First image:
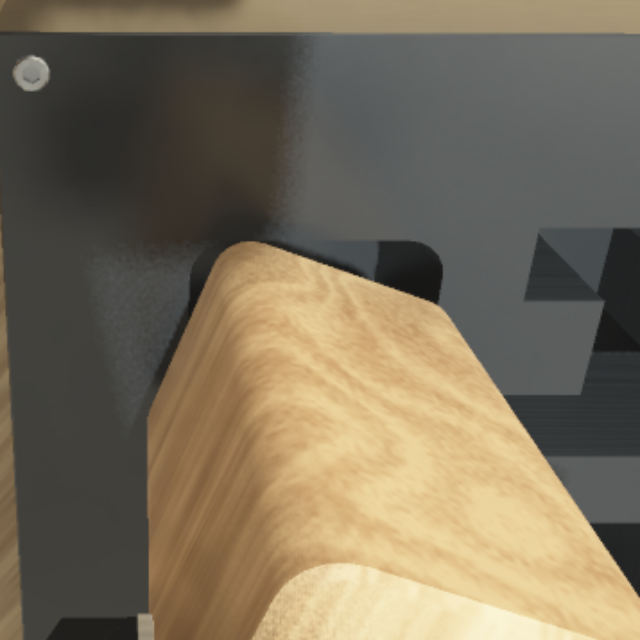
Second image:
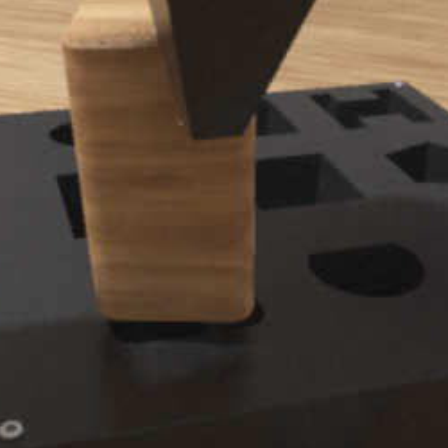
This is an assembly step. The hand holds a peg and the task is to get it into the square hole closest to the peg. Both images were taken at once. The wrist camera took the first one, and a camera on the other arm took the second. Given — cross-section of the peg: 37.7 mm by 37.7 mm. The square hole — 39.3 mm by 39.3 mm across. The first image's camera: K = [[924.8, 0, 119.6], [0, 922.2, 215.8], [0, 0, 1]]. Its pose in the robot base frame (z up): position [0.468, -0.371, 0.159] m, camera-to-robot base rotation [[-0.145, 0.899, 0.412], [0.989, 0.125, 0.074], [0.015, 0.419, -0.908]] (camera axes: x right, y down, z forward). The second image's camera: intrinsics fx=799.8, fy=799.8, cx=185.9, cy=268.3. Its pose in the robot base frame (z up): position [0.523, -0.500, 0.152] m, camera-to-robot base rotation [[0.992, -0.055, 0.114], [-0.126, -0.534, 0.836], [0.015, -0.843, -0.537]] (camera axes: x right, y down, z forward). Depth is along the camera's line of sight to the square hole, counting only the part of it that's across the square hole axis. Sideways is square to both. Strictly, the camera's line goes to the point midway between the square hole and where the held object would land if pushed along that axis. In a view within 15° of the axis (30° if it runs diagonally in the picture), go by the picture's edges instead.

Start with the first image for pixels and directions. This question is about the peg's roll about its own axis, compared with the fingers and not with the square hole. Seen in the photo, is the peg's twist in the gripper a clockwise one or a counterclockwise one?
It's a clockwise twist.
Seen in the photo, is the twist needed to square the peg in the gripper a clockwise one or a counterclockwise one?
It's a counterclockwise twist.
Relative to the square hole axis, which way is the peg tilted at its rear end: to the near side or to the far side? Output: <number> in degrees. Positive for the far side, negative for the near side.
-5
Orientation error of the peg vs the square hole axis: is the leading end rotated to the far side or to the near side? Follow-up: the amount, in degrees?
Far side, 5°
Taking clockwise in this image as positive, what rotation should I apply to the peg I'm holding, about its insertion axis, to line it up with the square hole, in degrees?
-20°
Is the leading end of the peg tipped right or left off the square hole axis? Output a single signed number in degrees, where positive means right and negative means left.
+1
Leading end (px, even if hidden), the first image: [294, 374]
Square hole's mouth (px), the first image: [308, 350]
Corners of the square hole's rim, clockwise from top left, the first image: [191, 240], [449, 240], [413, 447], [182, 448]
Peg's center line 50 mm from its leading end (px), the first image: [368, 622]
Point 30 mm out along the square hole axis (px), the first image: [354, 475]
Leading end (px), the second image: [179, 276]
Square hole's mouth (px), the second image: [175, 291]
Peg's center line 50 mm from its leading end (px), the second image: [168, 92]
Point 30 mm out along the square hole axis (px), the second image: [176, 188]
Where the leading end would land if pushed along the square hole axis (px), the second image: [179, 298]
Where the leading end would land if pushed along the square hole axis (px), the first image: [287, 350]
